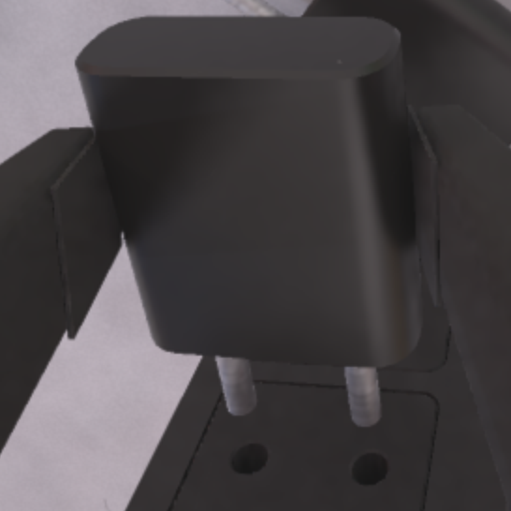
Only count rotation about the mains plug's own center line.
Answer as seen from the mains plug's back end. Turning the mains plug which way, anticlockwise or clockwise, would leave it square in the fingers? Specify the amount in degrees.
anticlockwise, 16.4°
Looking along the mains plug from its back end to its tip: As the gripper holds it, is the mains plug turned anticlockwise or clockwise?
clockwise
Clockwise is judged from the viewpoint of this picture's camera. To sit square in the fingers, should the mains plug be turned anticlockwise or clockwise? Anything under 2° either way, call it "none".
anticlockwise
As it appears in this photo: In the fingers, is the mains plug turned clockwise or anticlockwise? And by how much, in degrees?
clockwise, 16.4°
